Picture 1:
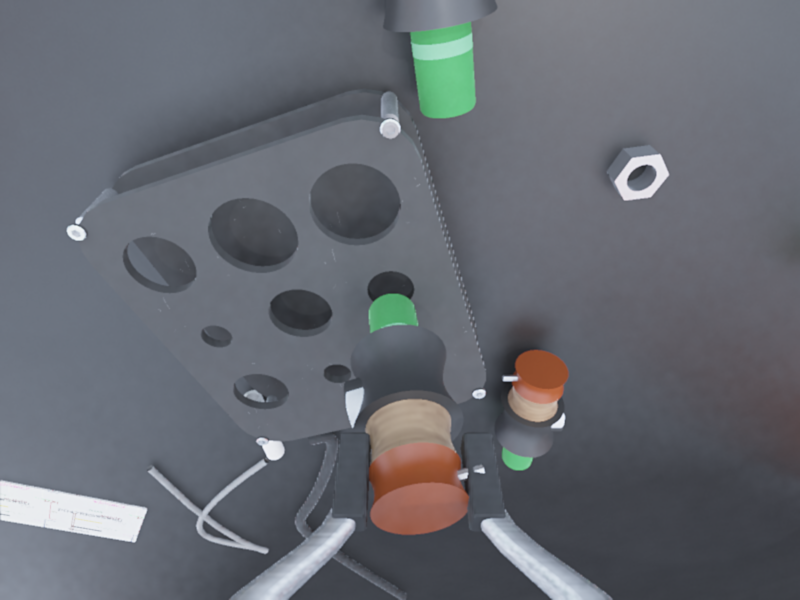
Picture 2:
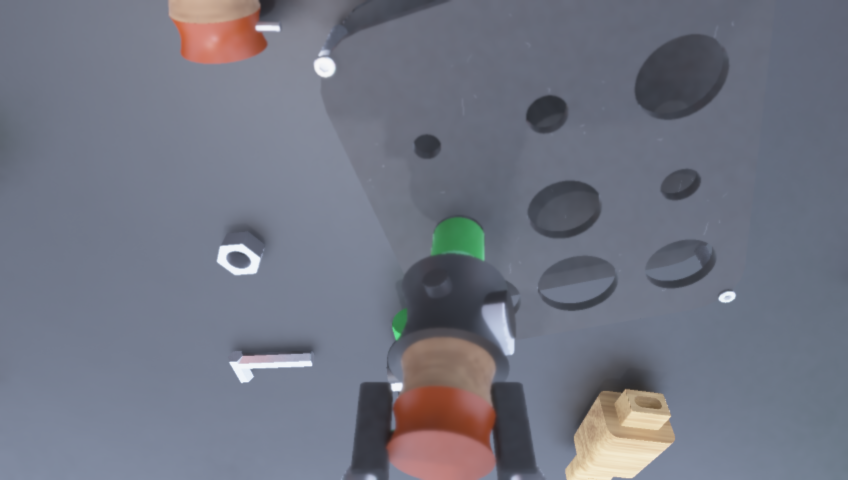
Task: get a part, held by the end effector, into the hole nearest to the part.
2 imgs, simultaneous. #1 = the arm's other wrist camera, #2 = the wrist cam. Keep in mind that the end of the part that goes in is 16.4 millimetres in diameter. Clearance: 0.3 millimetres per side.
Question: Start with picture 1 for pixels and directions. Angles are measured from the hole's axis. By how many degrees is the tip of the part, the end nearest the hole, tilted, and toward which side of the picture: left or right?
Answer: 5° to the left
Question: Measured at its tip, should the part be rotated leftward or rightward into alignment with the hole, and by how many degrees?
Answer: Rightward, 5°
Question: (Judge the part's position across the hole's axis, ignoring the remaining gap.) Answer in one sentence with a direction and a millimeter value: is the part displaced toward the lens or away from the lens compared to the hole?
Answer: It is displaced 4.6 mm away from the lens.
